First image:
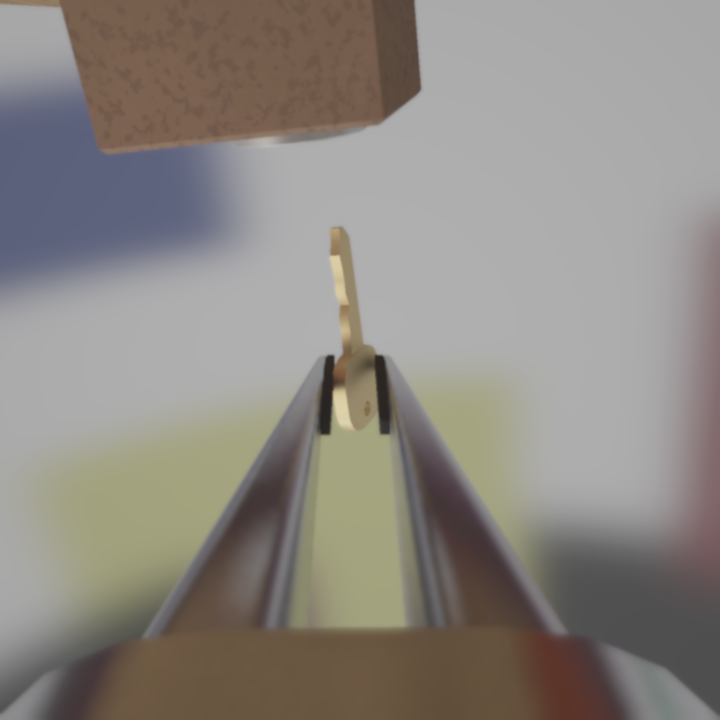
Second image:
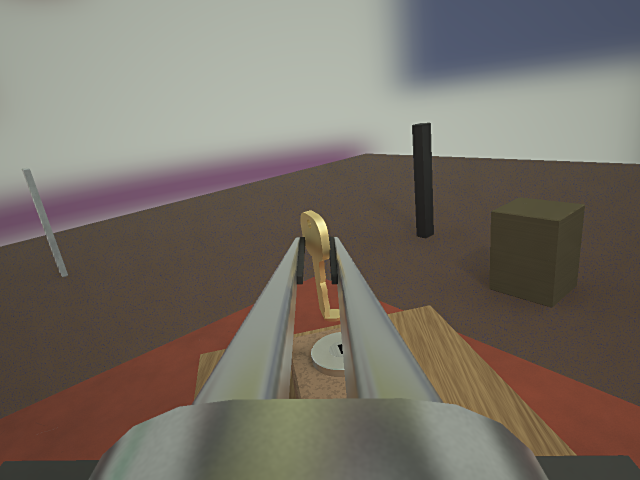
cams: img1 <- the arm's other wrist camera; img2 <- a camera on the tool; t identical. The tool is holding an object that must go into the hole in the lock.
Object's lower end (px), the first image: [336, 227]
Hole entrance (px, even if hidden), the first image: [300, 136]
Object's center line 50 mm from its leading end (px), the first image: [362, 414]
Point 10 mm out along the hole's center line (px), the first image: [306, 179]
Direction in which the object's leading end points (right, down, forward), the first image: [-0.13, -0.93, -0.35]
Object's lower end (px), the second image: [326, 316]
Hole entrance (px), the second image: [342, 348]
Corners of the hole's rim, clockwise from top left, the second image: [337, 345], [343, 343], [347, 352], [341, 354]
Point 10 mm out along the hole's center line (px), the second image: [340, 331]
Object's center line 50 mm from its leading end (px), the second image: [312, 218]
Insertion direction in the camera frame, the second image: [0.12, 0.94, 0.33]
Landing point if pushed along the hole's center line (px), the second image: [331, 354]
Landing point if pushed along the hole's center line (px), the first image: [323, 135]

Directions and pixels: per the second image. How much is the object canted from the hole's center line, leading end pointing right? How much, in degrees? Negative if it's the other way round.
0.5

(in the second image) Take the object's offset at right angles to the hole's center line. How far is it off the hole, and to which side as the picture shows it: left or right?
5.8 mm to the left

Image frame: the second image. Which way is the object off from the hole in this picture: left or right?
left

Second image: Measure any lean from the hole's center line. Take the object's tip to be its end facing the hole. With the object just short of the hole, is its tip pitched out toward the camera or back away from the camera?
Back away from the camera

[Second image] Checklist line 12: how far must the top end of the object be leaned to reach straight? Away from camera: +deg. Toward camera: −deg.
3.8°

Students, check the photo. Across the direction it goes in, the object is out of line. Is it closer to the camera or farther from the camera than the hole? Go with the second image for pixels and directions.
Closer

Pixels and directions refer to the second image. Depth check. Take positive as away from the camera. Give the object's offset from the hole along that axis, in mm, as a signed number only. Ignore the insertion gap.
-3.7

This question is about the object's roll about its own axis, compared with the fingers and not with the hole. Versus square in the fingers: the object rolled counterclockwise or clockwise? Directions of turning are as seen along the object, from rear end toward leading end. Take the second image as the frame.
Counterclockwise

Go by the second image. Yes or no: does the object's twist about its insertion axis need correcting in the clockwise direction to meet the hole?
Yes

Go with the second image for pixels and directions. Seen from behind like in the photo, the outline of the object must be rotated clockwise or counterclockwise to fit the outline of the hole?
clockwise
